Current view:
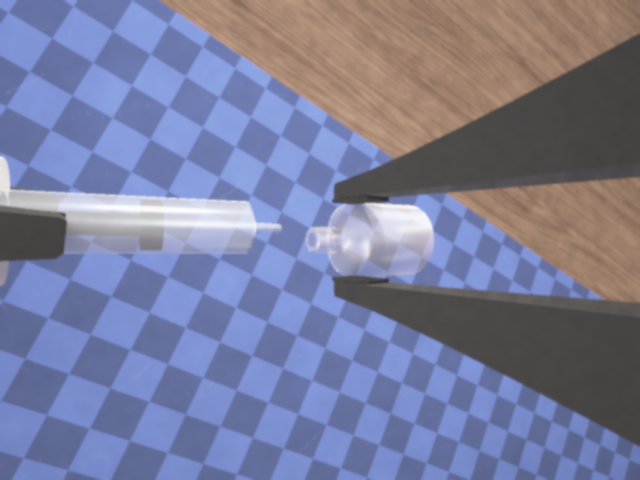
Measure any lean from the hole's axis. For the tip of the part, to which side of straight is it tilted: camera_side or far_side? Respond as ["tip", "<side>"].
["tip", "camera_side"]
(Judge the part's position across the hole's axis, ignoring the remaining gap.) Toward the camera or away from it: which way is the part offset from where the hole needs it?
Away
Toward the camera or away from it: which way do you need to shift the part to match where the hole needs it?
Toward
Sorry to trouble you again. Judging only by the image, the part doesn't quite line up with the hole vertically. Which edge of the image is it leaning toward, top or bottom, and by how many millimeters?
Top, 4.0 mm
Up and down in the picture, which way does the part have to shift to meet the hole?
Down
